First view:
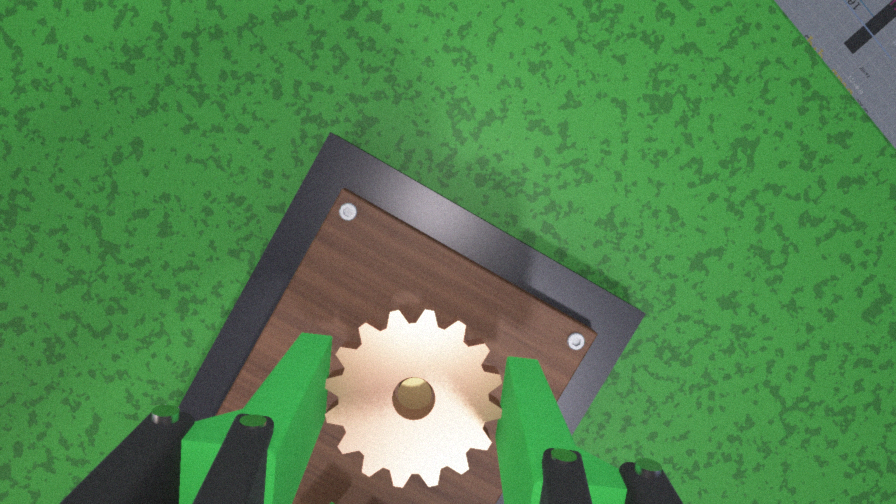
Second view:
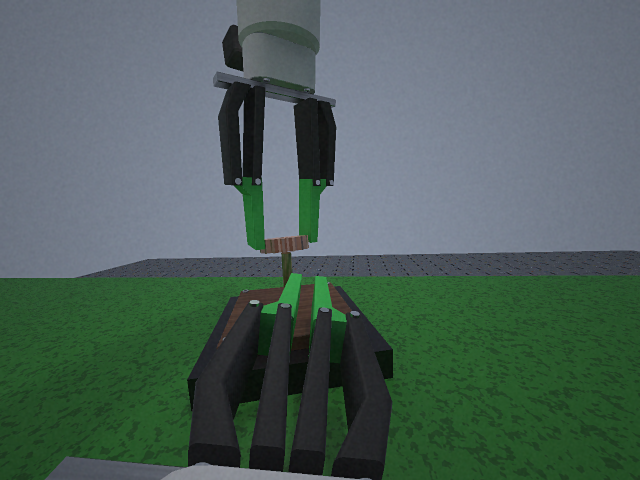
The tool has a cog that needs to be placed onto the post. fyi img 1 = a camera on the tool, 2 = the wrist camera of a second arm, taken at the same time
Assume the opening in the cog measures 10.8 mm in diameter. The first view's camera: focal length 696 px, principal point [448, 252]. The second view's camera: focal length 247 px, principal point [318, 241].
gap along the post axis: 0.23 cm
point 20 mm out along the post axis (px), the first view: [411, 419]
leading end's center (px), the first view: [414, 388]
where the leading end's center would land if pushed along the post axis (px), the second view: [285, 252]
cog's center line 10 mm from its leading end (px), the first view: [413, 397]
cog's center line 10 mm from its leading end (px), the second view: [283, 239]
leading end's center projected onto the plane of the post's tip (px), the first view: [415, 386]
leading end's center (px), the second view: [284, 250]
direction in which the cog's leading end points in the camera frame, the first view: [-0.02, -0.01, 1.00]
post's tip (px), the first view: [414, 394]
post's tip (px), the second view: [286, 252]
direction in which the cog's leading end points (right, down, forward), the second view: [0.10, 0.99, 0.06]
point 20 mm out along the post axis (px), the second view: [284, 231]

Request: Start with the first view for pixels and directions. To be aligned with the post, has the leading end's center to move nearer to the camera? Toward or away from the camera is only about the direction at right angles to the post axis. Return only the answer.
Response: no

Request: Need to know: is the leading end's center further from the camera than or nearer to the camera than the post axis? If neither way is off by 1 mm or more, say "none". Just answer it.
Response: nearer

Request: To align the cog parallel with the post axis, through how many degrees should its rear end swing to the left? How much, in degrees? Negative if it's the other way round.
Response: 0

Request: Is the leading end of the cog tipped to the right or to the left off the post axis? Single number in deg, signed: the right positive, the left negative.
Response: 0

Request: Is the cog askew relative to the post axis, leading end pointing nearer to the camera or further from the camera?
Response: further

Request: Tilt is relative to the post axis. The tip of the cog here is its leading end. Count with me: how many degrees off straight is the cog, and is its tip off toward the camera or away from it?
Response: 5 degrees, away from the camera.

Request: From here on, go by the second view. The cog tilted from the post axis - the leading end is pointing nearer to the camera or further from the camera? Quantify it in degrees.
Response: nearer, 5°

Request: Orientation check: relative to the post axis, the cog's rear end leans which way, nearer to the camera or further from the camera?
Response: further

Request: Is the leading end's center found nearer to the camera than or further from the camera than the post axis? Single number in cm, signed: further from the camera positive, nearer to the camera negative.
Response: 0.19

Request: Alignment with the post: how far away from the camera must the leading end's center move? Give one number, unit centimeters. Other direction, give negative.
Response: -0.19
